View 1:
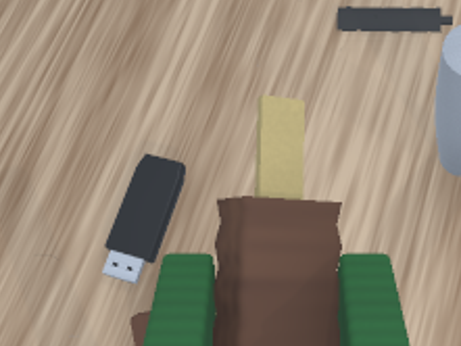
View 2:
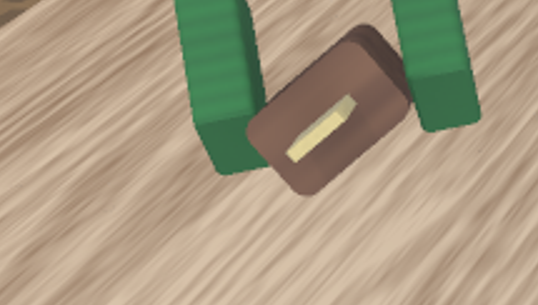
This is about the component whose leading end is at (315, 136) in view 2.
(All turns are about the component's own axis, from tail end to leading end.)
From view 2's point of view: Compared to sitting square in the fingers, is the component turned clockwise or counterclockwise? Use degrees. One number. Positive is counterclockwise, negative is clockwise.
28
